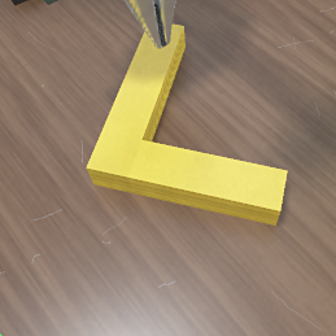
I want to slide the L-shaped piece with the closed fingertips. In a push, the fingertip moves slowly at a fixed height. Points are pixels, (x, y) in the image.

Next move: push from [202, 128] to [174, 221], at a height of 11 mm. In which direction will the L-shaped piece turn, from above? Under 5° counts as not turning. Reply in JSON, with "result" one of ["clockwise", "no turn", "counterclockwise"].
{"result": "clockwise"}
